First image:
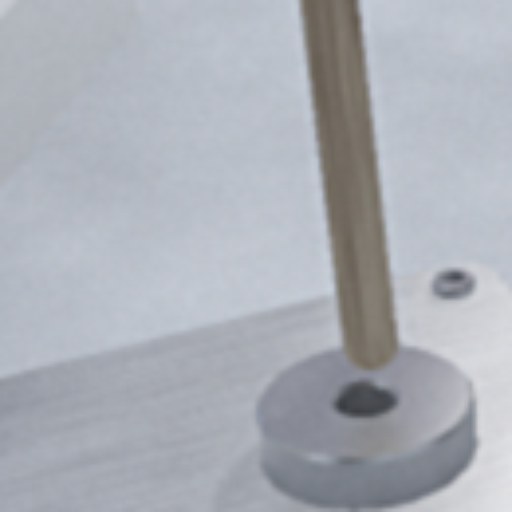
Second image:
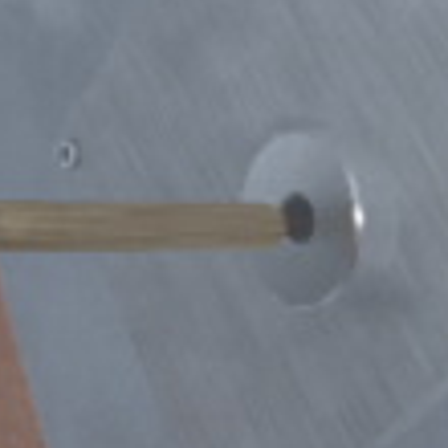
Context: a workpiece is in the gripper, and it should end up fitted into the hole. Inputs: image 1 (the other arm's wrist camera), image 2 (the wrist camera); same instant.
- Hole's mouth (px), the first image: [365, 398]
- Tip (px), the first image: [373, 366]
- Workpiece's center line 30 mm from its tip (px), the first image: [335, 56]
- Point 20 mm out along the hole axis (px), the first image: [350, 197]
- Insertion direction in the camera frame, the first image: [-0.02, 0.88, 0.47]
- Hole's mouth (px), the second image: [295, 219]
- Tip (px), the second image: [280, 226]
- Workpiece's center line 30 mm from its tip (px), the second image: [24, 226]
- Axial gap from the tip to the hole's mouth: 2.7 mm
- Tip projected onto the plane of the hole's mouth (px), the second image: [301, 225]
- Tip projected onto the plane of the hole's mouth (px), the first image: [375, 393]
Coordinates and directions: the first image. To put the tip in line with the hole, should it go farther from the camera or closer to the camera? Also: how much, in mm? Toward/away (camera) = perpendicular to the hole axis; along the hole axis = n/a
Closer, 0.8 mm
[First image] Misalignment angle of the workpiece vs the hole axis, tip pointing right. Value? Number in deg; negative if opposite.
+2
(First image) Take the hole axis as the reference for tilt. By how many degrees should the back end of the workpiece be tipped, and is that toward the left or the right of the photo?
2°, toward the right.
